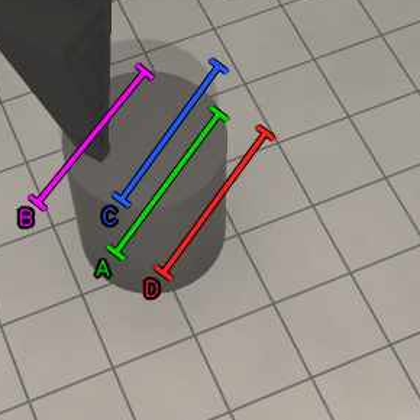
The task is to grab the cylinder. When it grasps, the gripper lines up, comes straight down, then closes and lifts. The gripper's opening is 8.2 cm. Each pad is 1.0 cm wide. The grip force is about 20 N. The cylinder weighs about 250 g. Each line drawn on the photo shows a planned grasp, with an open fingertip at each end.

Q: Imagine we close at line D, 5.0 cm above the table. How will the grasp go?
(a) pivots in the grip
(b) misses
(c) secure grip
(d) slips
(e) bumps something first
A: d
